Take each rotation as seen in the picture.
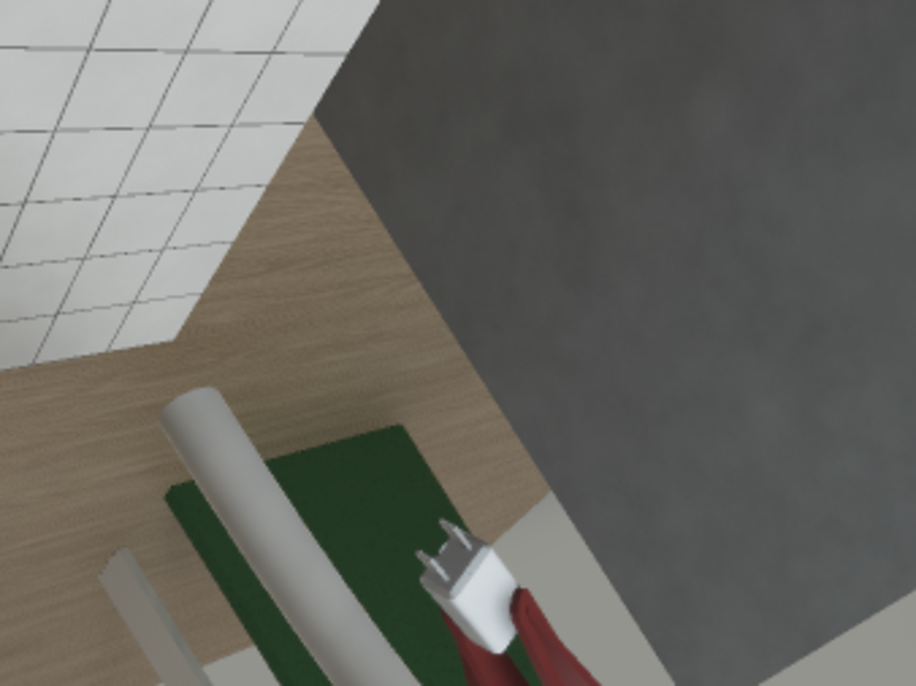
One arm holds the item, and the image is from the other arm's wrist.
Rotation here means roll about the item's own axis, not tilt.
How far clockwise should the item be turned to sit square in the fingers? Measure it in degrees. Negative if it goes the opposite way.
-25.3
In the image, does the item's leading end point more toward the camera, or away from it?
toward
